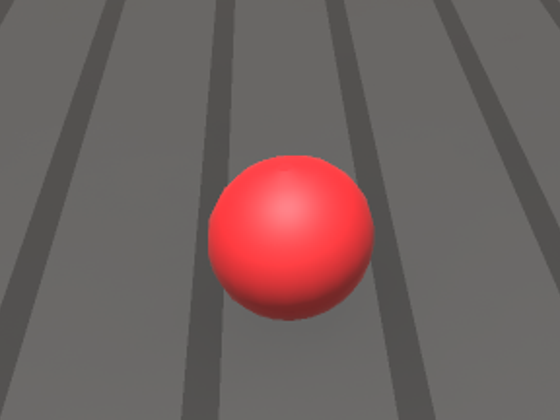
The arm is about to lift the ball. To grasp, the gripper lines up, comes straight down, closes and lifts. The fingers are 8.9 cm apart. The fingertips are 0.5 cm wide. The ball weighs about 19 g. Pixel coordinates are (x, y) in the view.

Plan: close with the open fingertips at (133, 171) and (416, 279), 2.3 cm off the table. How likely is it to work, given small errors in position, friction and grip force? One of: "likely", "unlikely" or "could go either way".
likely
